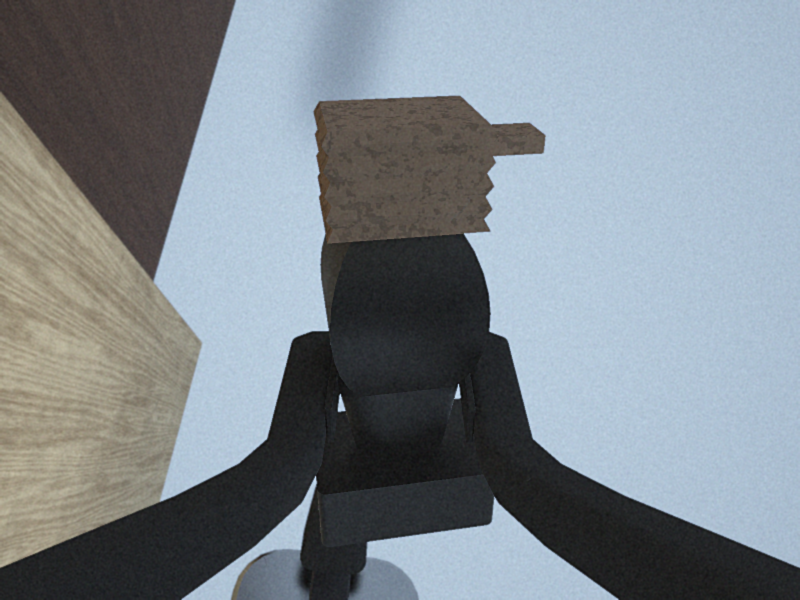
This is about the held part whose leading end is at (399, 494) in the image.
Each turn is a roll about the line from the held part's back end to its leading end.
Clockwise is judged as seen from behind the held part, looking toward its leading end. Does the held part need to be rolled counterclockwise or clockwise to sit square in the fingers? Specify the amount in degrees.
Clockwise, 10°

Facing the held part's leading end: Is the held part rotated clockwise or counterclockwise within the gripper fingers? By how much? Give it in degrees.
Clockwise, 10°
